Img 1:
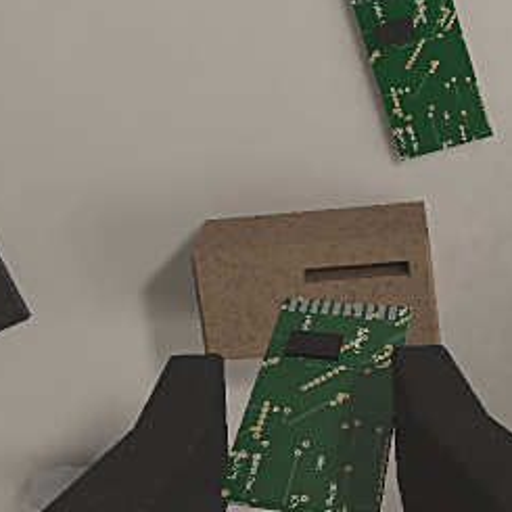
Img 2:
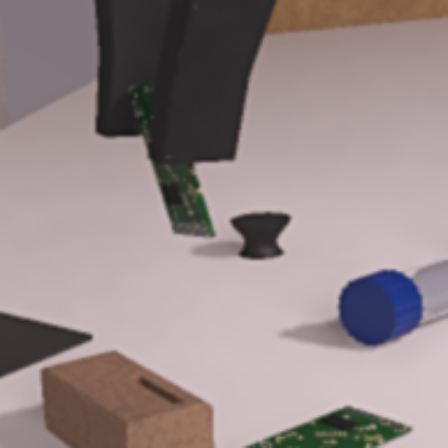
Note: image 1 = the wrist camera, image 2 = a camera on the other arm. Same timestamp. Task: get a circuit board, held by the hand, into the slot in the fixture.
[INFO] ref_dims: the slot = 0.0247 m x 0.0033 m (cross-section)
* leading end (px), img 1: x=347, y=304
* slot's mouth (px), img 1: x=355, y=272
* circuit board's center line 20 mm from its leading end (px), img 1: x=327, y=384
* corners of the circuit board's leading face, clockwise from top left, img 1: x=285, y=296, x=410, y=306, x=411, y=313, x=286, y=303
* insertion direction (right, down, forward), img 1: [0.10, -0.16, 0.98]
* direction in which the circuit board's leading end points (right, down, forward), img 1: [0.24, -0.36, 0.90]
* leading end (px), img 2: x=194, y=235
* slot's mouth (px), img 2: x=156, y=389
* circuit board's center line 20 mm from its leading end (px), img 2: x=173, y=168
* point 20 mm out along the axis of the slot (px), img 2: x=152, y=324
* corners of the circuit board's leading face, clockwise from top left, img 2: x=173, y=234, x=178, y=232, x=216, y=236, x=211, y=238
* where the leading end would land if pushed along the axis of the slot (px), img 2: x=199, y=379
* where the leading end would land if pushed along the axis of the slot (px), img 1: x=351, y=214

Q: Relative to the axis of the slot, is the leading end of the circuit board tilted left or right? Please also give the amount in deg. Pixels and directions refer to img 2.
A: 14° right

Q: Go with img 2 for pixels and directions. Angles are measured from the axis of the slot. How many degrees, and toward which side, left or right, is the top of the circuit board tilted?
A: 14 degrees, left

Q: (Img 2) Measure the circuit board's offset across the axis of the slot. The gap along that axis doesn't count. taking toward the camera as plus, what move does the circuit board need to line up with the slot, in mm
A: +6.4 mm

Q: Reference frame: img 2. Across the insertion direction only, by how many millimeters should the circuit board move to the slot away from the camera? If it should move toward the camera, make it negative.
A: -6.4 mm

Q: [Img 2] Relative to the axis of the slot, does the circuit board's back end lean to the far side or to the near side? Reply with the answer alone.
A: far side

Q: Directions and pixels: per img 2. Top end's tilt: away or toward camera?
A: away

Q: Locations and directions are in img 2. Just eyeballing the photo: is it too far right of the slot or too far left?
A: It's too far right.

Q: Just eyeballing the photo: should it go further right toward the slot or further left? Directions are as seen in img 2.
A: It should go further left.

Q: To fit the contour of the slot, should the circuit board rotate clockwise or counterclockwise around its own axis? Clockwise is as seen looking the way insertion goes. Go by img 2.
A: counterclockwise

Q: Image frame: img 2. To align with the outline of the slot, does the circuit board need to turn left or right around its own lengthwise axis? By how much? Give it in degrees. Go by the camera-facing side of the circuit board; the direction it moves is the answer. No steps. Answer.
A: 4° right

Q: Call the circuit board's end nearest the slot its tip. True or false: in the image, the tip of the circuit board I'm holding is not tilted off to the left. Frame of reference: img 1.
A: True

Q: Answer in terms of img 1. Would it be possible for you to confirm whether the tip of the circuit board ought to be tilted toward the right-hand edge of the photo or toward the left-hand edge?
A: It ought to be tilted toward the left-hand edge.

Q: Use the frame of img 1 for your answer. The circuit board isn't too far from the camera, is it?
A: No, it isn't.

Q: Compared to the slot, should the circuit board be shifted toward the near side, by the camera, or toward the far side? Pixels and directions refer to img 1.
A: Toward the far side, 14.0 mm.
